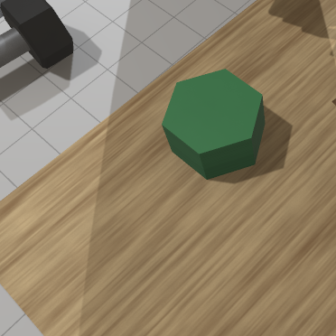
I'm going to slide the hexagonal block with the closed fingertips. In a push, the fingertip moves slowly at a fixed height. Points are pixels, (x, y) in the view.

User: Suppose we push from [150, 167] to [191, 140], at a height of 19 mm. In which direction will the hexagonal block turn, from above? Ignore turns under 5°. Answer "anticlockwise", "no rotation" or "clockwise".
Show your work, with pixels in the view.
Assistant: In the view, it goes mostly right.
The center of mass is at [216, 123].
The push's line passes through the center of mass.
Pushing right, through the center of mass, slides it with almost no turn.
Answer: no rotation
